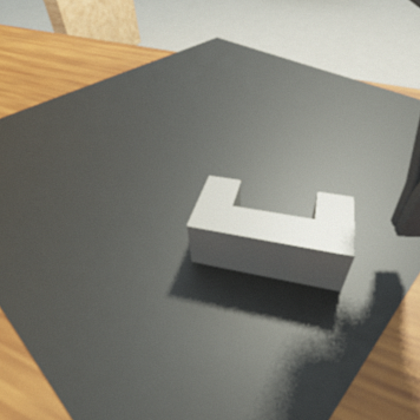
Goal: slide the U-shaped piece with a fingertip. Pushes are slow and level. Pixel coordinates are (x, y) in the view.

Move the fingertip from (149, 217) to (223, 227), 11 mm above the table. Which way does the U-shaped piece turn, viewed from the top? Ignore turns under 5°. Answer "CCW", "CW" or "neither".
neither
